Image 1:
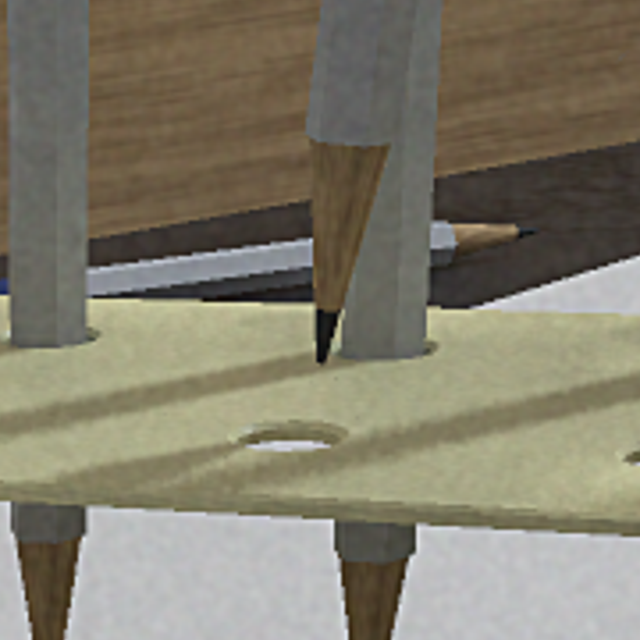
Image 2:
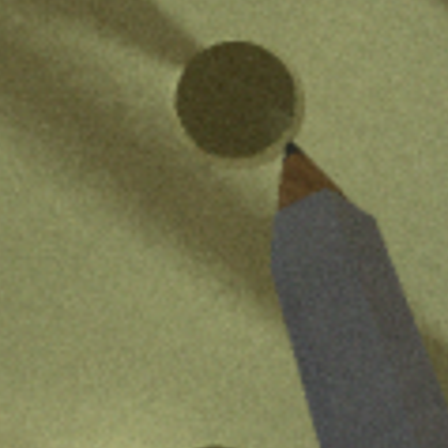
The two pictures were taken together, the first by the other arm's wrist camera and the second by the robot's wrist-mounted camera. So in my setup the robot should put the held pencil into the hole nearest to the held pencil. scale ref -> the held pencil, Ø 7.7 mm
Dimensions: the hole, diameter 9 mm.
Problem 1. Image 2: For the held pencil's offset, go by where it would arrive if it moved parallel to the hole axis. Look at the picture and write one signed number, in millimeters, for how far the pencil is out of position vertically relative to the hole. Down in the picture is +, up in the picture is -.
+2.0 mm

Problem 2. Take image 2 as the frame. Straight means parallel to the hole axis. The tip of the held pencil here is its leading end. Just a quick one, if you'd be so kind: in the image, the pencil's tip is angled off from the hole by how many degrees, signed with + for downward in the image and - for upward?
-5°

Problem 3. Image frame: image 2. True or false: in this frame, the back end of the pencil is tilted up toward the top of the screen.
False

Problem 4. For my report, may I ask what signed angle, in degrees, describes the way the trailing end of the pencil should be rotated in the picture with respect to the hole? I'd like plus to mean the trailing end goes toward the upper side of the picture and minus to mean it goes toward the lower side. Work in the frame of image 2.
+5°

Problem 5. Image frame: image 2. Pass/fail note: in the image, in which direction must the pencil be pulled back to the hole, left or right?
Left
